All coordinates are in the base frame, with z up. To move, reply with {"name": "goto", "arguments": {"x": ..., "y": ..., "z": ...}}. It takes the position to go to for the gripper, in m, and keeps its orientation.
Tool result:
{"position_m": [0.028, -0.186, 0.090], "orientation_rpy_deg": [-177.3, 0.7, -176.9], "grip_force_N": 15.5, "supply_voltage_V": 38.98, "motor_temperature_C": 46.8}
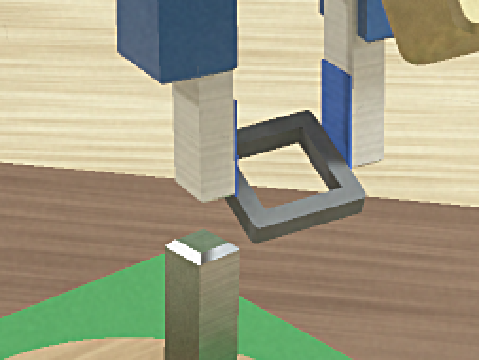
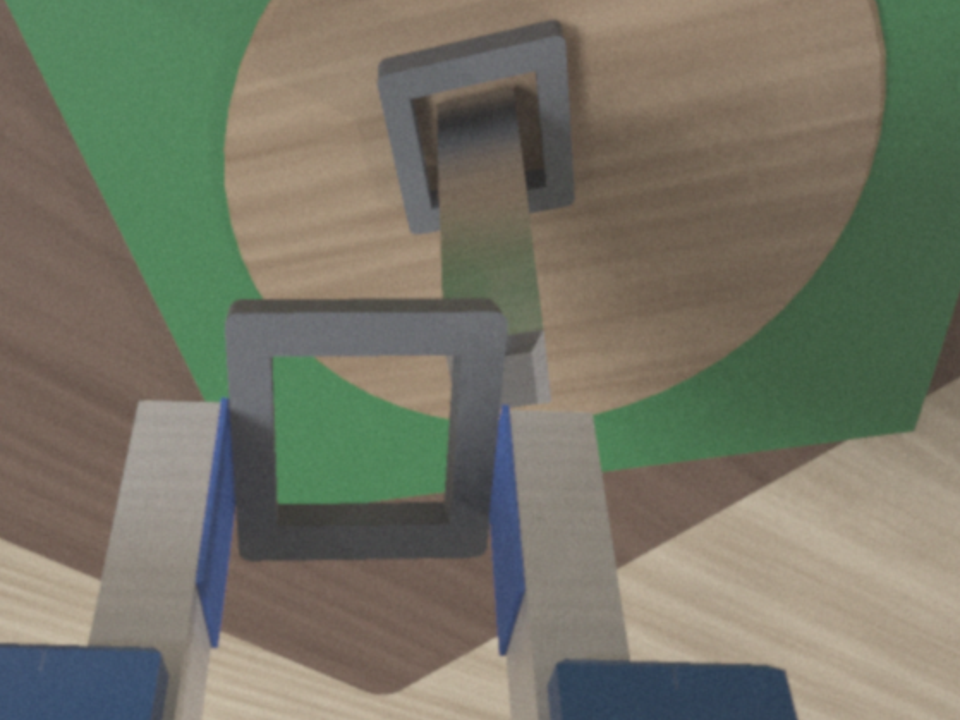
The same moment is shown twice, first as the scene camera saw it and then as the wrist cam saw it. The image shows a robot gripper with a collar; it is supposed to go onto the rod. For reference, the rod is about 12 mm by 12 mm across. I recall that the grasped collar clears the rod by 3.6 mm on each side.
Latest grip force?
15.5 N
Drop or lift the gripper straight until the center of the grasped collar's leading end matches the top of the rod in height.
{"name": "goto", "arguments": {"x": 0.028, "y": -0.186, "z": 0.077}}
